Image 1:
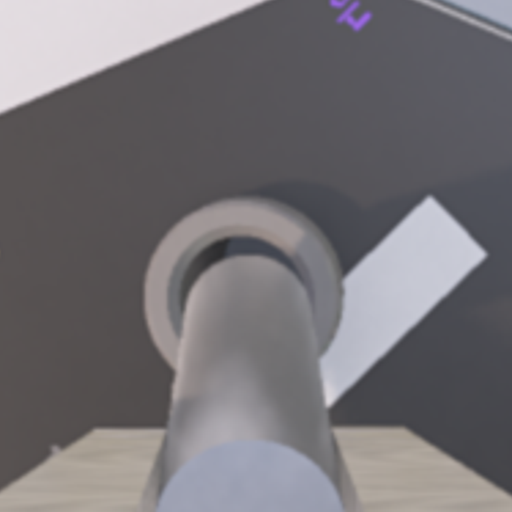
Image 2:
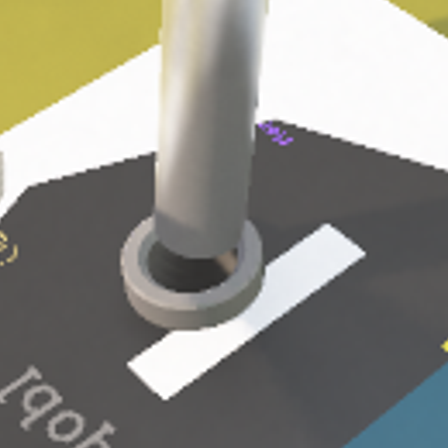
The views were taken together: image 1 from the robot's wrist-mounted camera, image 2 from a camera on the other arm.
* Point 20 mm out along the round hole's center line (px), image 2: [173, 130]
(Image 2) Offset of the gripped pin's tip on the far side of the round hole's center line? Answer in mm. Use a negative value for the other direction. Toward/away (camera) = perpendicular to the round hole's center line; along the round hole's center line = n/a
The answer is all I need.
-1
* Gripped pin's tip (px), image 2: [199, 223]
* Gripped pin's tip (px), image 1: [248, 318]
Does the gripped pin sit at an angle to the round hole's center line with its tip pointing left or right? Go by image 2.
Left
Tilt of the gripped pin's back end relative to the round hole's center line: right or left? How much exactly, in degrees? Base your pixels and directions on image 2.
Right, 8°
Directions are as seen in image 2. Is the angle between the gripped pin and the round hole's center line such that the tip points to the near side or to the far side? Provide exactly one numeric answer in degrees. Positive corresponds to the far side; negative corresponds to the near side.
4
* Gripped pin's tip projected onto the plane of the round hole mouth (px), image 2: [203, 257]
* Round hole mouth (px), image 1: [240, 300]
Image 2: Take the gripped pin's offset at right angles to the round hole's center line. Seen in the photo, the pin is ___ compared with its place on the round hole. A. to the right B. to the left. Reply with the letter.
A
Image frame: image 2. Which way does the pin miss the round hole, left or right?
right
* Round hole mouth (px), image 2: [191, 252]
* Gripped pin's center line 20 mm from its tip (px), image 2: [208, 100]
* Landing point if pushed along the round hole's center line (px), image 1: [258, 309]
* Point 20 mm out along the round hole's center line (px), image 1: [202, 333]
